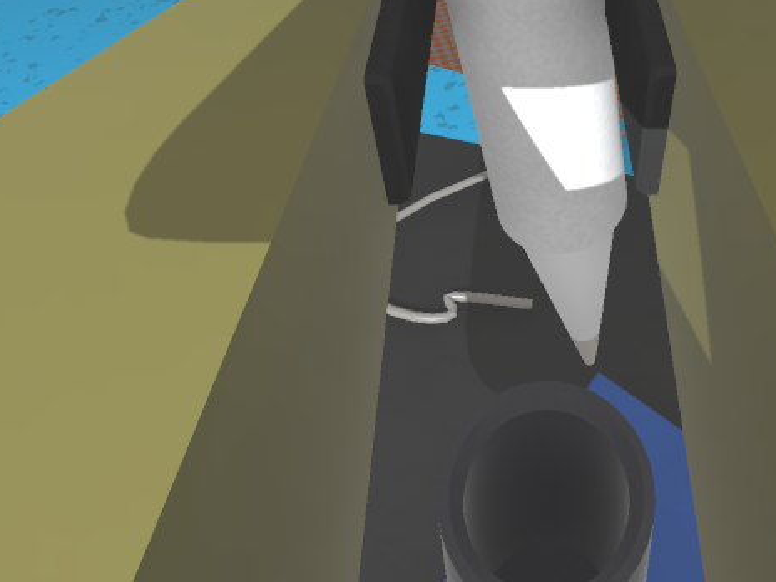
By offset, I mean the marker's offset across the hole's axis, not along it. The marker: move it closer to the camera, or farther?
Closer
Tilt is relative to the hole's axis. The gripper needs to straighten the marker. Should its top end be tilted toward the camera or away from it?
away
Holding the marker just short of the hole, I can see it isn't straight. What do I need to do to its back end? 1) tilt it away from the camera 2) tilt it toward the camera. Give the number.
1
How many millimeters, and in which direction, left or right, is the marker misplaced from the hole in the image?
6 mm, right
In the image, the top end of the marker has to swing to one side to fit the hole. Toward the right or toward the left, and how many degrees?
Toward the right, 7°
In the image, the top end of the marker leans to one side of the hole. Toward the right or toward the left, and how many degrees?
Toward the left, 7°
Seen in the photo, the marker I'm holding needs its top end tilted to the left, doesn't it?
No
